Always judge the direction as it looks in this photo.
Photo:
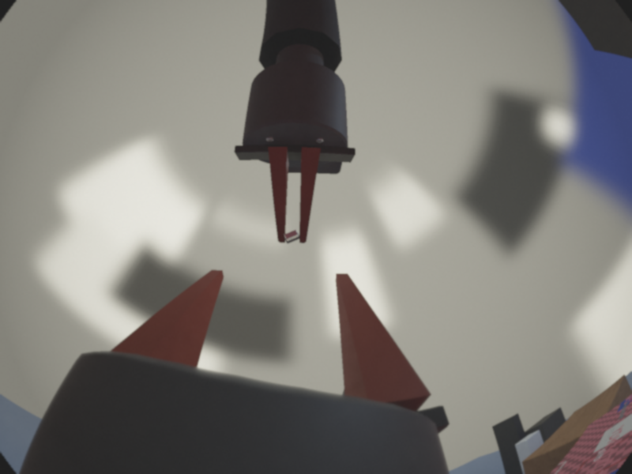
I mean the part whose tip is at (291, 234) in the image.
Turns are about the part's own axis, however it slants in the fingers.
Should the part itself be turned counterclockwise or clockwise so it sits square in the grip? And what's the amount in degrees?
24.0° clockwise
